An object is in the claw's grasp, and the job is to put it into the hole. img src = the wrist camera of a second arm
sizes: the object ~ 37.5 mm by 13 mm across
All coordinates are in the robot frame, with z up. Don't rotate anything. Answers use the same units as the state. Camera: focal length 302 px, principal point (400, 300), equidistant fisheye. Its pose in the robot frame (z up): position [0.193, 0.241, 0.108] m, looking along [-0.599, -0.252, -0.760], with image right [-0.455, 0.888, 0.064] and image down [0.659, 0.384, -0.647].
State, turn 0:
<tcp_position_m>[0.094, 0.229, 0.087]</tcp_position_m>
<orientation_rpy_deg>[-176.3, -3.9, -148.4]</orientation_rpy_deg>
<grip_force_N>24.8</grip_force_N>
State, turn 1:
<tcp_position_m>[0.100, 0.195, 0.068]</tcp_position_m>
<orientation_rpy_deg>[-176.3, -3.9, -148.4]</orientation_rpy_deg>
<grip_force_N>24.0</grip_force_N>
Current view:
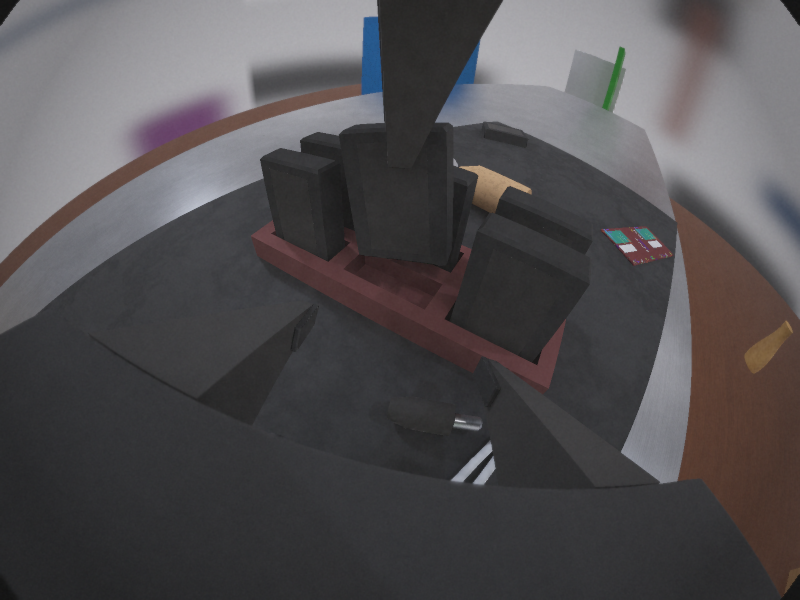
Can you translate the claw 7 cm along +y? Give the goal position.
[0.100, 0.265, 0.068]

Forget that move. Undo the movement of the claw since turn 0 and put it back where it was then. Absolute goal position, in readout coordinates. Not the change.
[0.094, 0.229, 0.087]
